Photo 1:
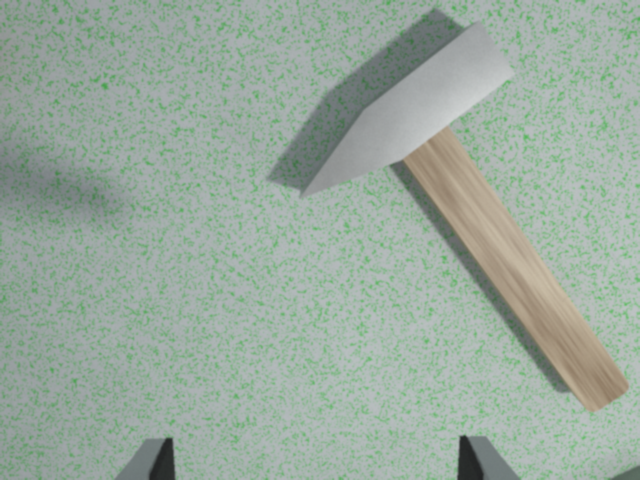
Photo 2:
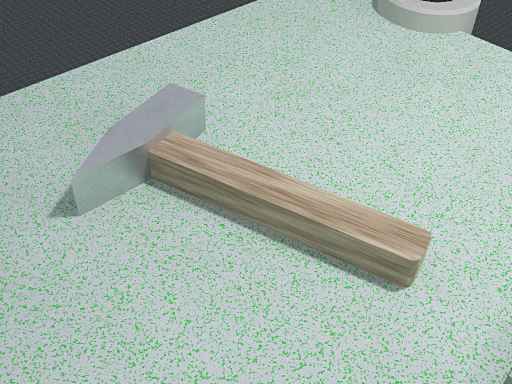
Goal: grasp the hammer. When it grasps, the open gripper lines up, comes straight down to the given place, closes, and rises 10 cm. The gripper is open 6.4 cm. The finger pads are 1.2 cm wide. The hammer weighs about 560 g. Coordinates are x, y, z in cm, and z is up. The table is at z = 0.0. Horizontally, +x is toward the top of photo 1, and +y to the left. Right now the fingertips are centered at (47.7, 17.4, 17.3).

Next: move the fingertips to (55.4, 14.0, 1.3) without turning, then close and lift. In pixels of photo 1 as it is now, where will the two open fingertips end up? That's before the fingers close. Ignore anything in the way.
(320, 106) and (458, 105)

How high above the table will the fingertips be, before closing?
1.3 cm

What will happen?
A finger hits the hammer on the way in.
